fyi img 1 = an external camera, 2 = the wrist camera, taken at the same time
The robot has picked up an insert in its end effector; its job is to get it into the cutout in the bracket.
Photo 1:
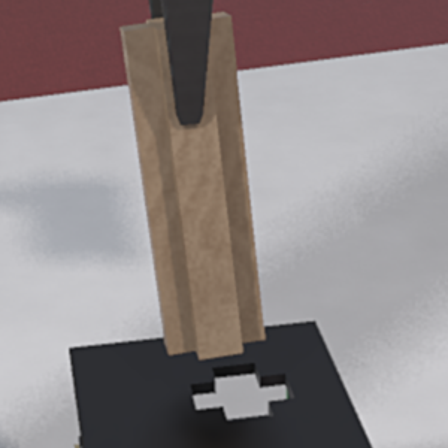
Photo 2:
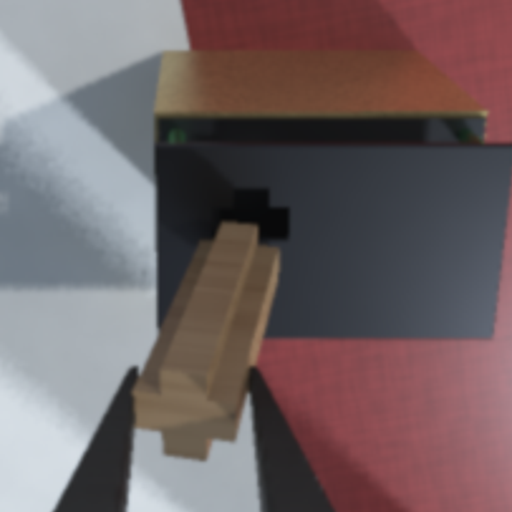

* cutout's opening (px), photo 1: (241, 391)
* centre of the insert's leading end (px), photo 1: (214, 340)
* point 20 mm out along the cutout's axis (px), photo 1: (240, 309)
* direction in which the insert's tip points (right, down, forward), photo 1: [0.12, 0.90, 0.41]
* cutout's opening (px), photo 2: (250, 224)
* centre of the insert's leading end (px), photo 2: (239, 259)
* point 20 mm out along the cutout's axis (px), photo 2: (255, 256)
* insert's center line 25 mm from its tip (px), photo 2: (221, 310)
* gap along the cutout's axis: 11.2 mm
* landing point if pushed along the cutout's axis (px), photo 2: (237, 241)
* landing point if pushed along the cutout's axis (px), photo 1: (215, 384)
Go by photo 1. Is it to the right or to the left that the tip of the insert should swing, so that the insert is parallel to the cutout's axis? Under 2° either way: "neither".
left
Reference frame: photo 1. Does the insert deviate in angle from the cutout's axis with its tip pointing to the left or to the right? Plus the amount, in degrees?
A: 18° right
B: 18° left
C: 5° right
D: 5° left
C
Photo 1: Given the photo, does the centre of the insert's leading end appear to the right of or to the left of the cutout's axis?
left
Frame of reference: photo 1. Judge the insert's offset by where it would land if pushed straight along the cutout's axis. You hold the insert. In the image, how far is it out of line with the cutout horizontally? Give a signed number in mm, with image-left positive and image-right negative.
+5.6 mm
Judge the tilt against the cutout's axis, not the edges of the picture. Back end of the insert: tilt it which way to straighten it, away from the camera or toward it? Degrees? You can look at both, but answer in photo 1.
Toward the camera, 12°
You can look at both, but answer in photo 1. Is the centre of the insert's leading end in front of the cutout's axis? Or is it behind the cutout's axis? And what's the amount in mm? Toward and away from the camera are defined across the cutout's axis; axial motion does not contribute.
2.7 mm behind
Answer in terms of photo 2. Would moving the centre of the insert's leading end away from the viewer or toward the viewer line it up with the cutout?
toward
